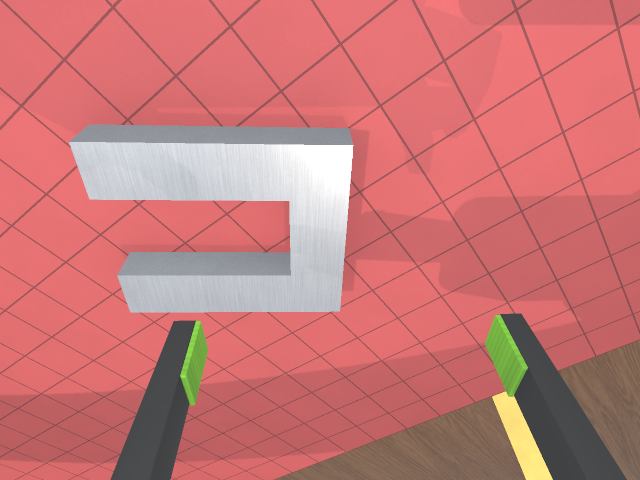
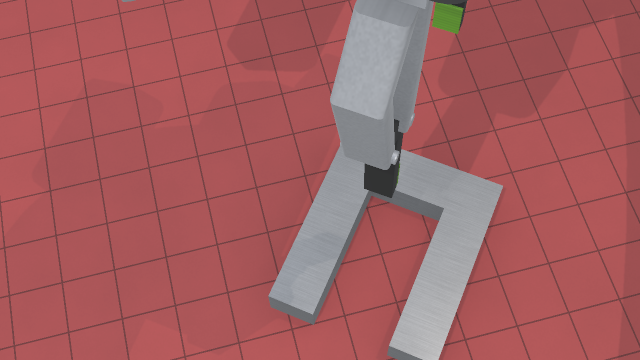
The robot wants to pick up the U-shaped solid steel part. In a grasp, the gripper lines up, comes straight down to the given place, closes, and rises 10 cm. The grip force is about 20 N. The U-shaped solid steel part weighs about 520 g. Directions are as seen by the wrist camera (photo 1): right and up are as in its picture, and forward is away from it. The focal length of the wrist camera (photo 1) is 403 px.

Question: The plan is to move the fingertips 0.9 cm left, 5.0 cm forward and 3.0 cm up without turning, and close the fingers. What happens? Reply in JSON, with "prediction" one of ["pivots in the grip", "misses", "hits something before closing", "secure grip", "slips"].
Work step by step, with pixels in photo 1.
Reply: Open fingertips: [219, 226] and [413, 223]
Their height above the table: 0.7 cm
Way in: clear.
The fingers overlap it by 0.8 cm from their tips.
Width at the pads: 2.0 cm
Once gripped, the pads press on it head-on.
Weight: about 520 g
Center of mass: [243, 229], 3.0 cm horizontally from the middle of where it's gripped
The pads can hold that.
Answer: {"prediction": "secure grip"}
